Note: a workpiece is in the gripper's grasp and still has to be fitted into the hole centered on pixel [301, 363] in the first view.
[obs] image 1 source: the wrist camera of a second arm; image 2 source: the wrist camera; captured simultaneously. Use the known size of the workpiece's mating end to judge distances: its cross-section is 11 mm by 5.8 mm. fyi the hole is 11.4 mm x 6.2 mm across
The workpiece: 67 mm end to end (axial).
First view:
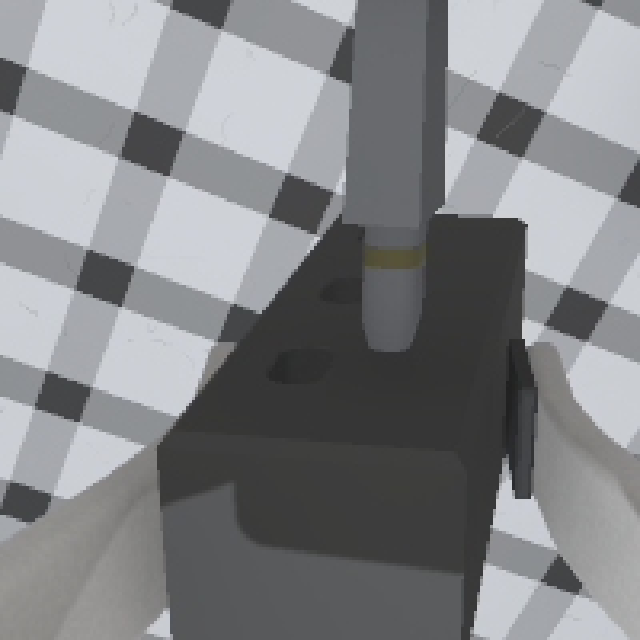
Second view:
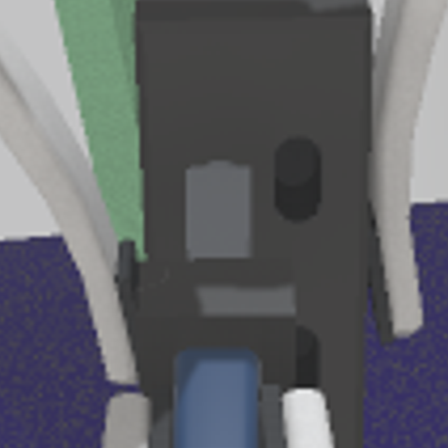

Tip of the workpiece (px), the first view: (391, 343)
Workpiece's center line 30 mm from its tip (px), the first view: (403, 52)
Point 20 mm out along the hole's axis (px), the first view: (297, 183)
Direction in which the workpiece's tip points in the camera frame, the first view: [-0.04, 0.96, 0.29]
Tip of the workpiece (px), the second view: (220, 187)
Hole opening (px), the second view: (297, 180)
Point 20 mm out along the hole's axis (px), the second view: (305, 238)
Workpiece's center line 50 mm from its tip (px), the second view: (218, 411)
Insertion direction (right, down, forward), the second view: [-0.02, -0.53, 0.85]
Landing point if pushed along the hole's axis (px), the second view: (220, 178)
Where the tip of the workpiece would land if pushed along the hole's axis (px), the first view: (391, 371)
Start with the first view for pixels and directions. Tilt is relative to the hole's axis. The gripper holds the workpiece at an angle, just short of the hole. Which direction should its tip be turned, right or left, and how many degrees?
Right, 2 degrees
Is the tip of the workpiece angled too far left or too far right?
Too far left
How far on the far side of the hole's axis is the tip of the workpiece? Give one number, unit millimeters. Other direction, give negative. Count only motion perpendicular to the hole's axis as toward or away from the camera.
-2
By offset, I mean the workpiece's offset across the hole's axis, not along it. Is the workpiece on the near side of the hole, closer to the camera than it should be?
Yes
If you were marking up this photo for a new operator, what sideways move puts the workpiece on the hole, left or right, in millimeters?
Left, 10 mm
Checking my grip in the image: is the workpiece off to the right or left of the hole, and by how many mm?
Right, 10 mm
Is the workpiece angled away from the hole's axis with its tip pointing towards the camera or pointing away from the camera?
Towards
